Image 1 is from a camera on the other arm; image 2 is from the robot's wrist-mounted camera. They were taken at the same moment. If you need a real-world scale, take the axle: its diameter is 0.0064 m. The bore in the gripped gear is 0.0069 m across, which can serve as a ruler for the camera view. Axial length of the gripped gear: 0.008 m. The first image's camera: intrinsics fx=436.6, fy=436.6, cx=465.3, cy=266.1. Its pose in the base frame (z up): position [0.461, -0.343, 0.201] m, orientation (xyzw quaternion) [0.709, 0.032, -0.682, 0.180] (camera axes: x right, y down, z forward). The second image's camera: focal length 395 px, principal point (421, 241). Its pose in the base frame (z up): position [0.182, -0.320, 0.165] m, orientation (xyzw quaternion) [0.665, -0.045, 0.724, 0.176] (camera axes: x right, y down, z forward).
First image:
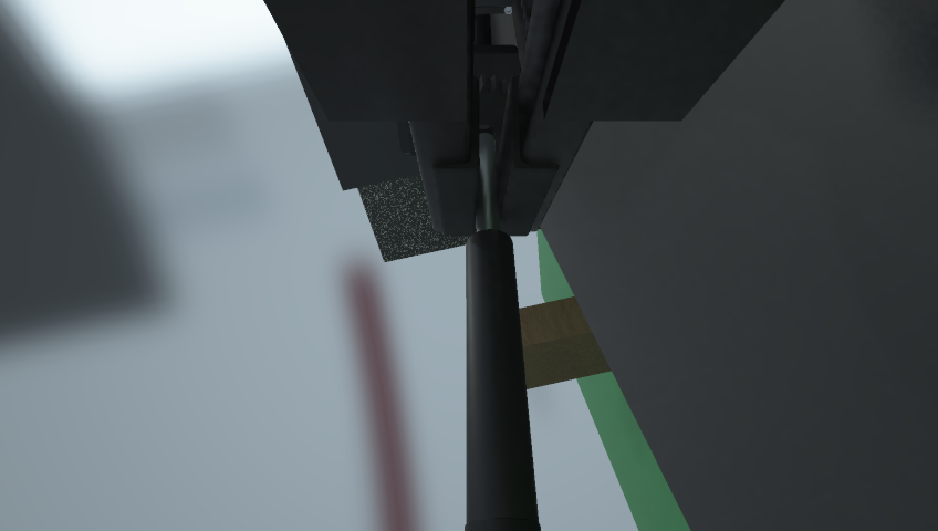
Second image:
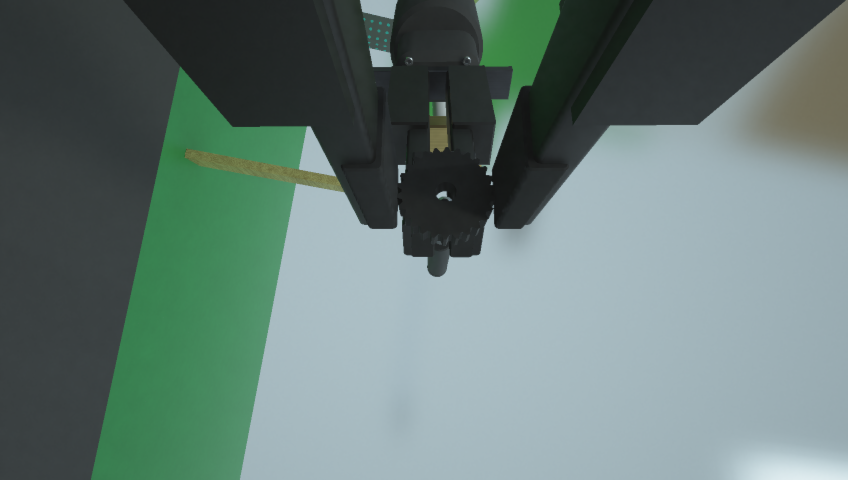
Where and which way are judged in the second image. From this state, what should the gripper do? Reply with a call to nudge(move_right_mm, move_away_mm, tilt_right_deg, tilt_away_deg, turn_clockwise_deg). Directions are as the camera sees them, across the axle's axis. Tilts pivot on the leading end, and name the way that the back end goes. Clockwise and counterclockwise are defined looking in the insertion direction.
nudge(0.0, 0.1, 0, 0, 0)
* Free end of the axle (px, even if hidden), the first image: (484, 138)
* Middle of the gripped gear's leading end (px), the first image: (484, 134)
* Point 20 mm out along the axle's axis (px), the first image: (482, 105)
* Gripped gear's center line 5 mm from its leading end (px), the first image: (483, 125)
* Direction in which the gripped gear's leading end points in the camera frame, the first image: [0.00, 0.78, -0.63]
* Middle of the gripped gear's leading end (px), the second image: (445, 200)
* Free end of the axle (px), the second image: (444, 203)
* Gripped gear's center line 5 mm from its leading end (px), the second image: (445, 195)
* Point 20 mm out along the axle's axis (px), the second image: (447, 179)
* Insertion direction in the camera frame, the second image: [0.02, 0.27, 0.96]
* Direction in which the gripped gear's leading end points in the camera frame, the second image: [0.02, 0.27, 0.96]
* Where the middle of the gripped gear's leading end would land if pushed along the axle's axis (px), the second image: (444, 203)
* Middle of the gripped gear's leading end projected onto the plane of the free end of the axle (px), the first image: (484, 139)
